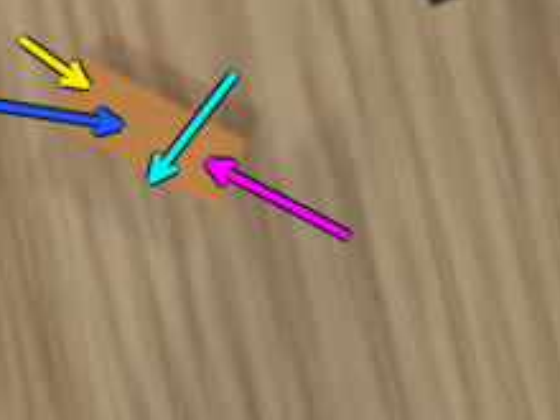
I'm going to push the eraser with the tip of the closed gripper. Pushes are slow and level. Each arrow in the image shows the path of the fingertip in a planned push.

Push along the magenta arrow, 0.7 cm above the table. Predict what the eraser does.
It slides along with almost no turn.
